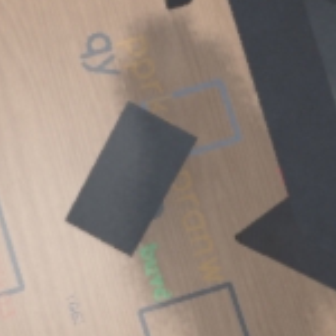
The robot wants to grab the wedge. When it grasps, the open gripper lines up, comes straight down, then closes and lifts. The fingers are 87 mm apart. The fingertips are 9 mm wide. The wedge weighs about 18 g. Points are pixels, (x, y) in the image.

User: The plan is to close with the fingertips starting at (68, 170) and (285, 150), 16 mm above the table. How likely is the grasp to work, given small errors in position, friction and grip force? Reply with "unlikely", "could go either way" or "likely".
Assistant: unlikely
